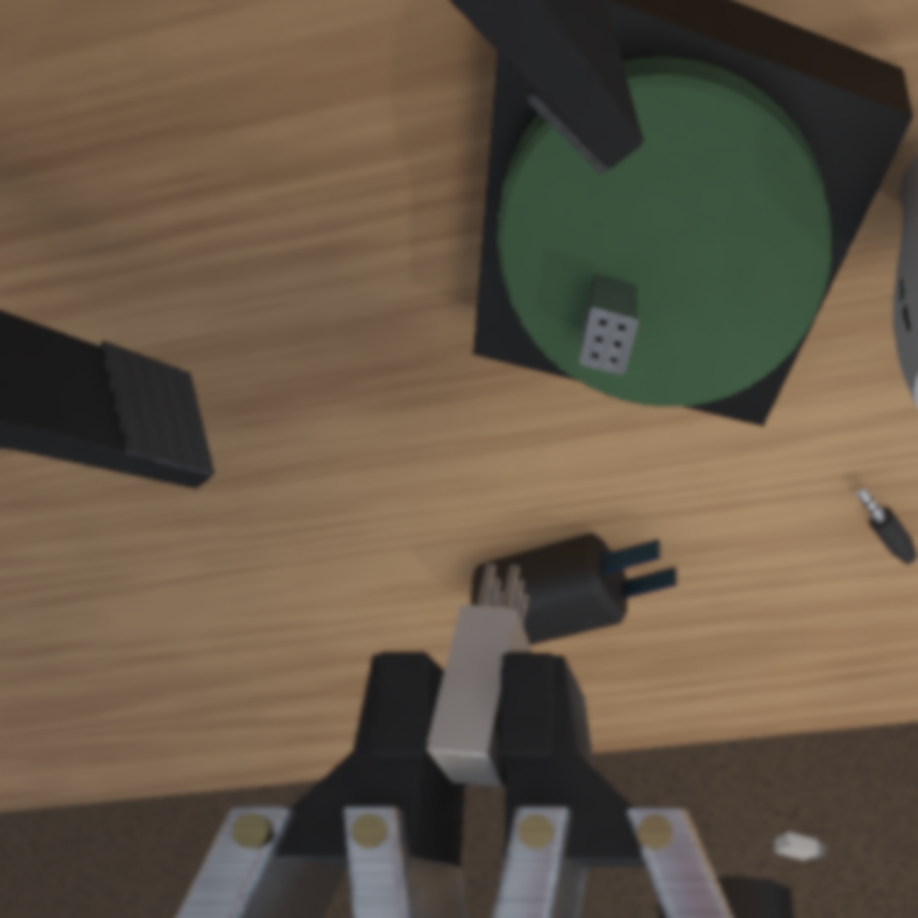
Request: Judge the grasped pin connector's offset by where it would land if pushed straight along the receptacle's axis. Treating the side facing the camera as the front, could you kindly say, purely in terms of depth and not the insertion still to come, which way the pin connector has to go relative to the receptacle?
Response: Toward the back
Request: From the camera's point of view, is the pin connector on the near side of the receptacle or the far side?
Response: The near side.
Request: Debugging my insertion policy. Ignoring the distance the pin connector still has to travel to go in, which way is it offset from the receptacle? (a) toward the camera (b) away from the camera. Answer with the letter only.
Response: a
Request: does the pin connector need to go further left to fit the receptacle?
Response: no
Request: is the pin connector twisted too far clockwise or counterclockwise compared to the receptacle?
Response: counterclockwise
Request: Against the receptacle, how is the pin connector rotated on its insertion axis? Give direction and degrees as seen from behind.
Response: Anticlockwise 18°
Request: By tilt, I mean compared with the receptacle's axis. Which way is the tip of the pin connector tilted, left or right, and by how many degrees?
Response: Right, 7 degrees
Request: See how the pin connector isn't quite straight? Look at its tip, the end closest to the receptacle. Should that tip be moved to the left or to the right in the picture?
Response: Left
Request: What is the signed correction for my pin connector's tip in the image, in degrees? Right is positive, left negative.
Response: -7°
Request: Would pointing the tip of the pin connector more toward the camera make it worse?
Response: Yes
